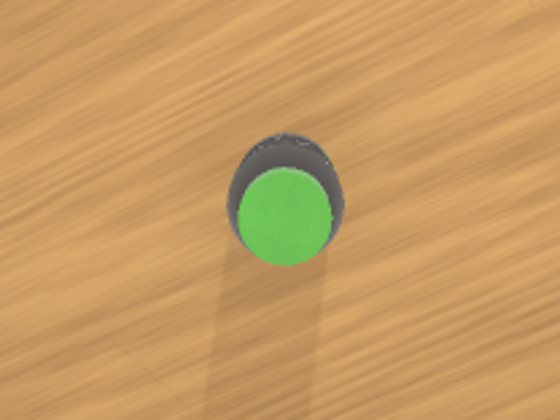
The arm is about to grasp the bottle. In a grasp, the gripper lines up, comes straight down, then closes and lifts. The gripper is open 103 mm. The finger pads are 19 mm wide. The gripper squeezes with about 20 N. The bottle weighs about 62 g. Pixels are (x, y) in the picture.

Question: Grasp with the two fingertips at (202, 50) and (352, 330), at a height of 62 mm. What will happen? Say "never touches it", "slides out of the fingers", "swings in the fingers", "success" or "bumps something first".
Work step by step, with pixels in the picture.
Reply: Way in: clear.
The fingers overlap it by 25 mm from their tips.
Width at the pads: 35 mm
Once gripped, the pads press on it about 25° from head-on.
Weight: about 62 g
Center of mass: (285, 196), 1 mm horizontally from the middle of where it's gripped
The pads can hold that.
Answer: success
